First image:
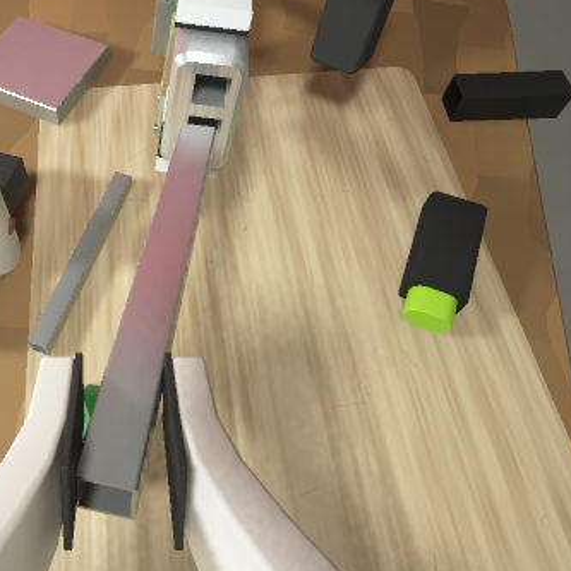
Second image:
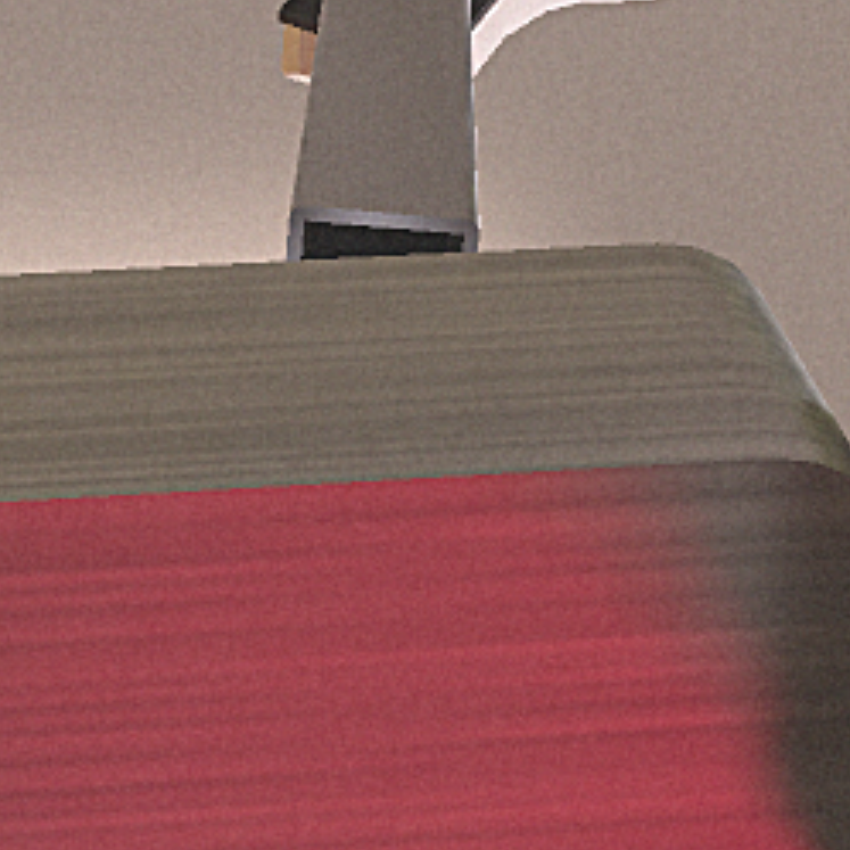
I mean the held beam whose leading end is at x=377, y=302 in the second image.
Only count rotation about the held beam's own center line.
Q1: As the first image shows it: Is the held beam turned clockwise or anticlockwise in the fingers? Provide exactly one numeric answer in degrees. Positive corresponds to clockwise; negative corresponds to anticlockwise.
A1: 0.6

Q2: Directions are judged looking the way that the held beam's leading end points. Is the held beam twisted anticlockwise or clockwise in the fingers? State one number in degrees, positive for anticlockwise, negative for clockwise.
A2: -0.6
